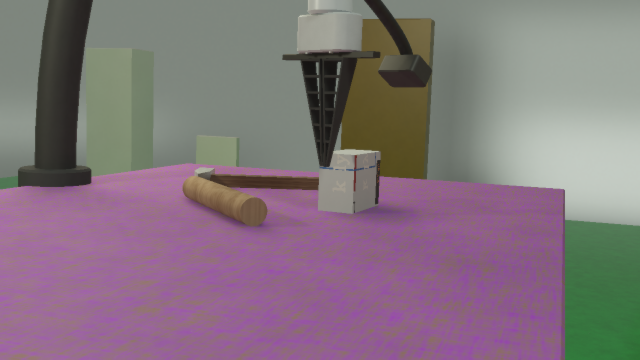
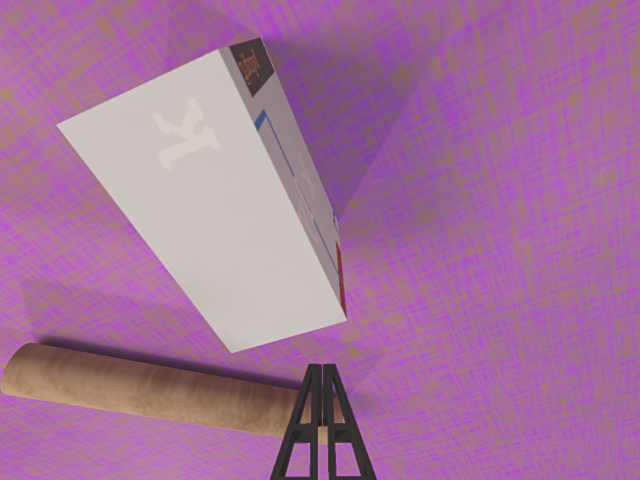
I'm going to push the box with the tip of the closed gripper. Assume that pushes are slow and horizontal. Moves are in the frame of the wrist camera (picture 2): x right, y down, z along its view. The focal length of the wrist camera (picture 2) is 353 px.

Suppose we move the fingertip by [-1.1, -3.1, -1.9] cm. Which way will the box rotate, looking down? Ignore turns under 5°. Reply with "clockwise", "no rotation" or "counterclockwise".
no rotation

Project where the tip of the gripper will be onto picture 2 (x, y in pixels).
[289, 294]

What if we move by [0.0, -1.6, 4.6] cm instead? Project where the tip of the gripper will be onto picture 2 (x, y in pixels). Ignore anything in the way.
[321, 305]

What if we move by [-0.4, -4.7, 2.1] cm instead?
[312, 245]

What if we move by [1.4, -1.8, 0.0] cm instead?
[357, 321]

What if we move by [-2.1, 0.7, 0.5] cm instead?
[270, 379]

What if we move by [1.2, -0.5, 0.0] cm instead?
[352, 354]
